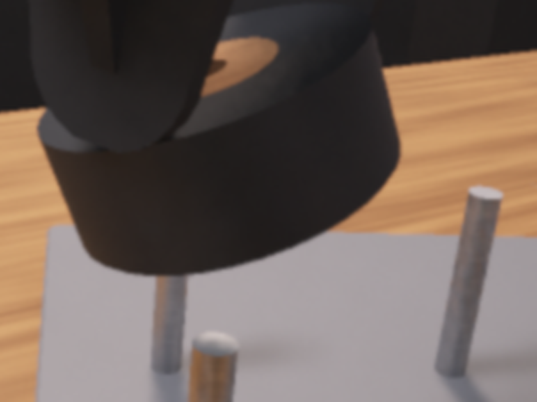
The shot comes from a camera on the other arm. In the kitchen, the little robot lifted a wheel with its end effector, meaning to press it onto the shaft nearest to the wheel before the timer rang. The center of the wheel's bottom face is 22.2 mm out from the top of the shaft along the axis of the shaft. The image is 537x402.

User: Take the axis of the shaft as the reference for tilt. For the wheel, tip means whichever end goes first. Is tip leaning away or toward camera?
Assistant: away

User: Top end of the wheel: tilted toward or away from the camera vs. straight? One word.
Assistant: toward
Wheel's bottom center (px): x=238, y=191
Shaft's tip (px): x=215, y=344
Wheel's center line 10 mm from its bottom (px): x=214, y=118
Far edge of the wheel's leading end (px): x=239, y=131
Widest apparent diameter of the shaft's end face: 47 px
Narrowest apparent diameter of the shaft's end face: 23 px
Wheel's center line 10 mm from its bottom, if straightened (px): x=245, y=113
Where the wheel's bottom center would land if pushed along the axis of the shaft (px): x=222, y=346
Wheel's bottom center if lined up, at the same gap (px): x=229, y=188
